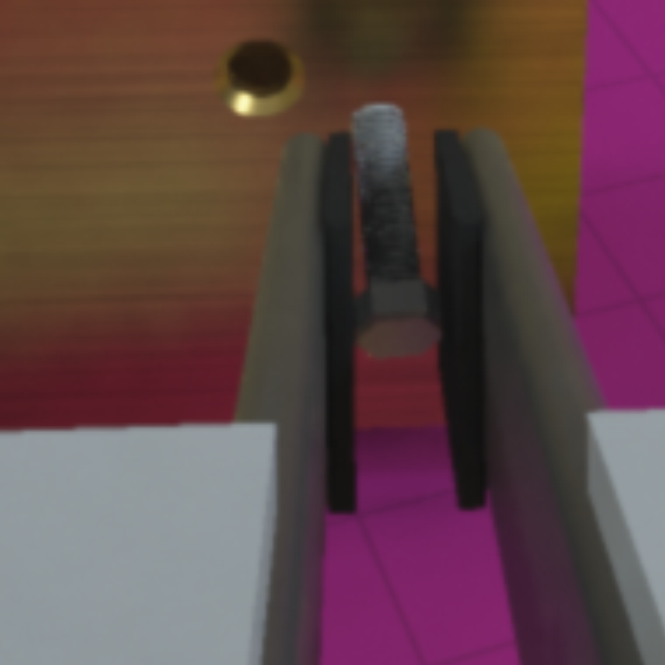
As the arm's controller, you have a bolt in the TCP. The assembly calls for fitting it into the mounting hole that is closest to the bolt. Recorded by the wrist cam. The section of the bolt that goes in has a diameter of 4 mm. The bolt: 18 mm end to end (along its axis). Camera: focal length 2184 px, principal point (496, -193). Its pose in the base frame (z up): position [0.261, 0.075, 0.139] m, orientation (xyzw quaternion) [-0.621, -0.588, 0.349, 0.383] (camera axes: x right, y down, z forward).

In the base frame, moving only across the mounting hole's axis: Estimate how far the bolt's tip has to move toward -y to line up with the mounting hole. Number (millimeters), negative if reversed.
8.7
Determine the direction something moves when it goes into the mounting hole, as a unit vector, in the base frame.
[-1.00, 0.00, 0.00]
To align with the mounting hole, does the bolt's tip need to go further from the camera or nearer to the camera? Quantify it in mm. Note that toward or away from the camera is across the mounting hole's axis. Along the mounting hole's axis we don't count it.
0.9 mm nearer
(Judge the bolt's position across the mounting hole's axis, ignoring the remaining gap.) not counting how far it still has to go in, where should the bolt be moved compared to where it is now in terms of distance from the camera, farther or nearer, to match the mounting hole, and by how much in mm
nearer, 0.9 mm
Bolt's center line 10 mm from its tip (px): (389, 238)
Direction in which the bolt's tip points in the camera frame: [-0.12, -0.76, 0.64]
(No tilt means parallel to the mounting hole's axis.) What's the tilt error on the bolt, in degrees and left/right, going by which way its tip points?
5° left
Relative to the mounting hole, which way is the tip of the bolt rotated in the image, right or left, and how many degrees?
Left, 5 degrees
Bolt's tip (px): (377, 118)
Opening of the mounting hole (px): (259, 77)
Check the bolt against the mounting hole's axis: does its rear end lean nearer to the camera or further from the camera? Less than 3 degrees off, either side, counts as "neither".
Further
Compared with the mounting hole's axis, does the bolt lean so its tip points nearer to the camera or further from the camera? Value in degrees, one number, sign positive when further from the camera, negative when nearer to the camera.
-22
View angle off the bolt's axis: 58 degrees
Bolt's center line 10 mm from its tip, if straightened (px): (379, 202)
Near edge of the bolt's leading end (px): (378, 103)
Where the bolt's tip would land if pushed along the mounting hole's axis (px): (376, 87)
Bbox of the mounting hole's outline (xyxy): [226, 50, 292, 104]
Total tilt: 22 degrees
